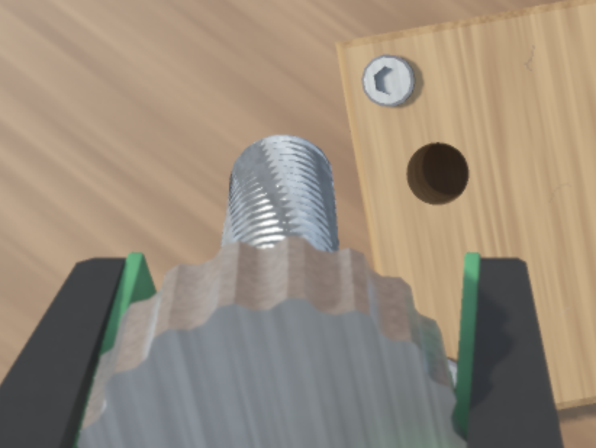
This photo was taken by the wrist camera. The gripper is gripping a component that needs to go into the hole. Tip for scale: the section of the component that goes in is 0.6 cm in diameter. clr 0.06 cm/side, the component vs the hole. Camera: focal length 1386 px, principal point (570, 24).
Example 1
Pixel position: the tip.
(281, 180)
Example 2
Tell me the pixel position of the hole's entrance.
(437, 173)
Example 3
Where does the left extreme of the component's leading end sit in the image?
(230, 184)
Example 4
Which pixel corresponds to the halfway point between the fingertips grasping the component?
(311, 284)
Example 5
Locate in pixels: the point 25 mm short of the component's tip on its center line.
(277, 408)
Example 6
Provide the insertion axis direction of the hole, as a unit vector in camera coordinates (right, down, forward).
[0.00, 0.05, 1.00]
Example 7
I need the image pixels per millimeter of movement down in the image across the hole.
8.8
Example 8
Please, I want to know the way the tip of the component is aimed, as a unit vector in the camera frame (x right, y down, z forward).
[-0.19, -0.26, 0.95]
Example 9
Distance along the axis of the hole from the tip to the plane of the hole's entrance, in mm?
Hard to tell from nearly end-on: about 66 to 83 mm. A side view would help.
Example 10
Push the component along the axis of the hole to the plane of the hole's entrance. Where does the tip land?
(424, 138)
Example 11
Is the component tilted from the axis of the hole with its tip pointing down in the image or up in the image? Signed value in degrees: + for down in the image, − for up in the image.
-18
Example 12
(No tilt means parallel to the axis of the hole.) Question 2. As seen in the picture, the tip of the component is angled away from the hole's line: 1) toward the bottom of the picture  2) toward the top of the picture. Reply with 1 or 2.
2
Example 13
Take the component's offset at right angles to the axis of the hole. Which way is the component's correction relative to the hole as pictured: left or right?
Right
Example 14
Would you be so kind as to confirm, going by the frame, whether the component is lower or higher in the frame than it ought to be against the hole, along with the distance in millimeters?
Higher, 4 mm
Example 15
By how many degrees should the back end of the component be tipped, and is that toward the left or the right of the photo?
11°, toward the left.
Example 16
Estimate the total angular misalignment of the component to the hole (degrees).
21 deg
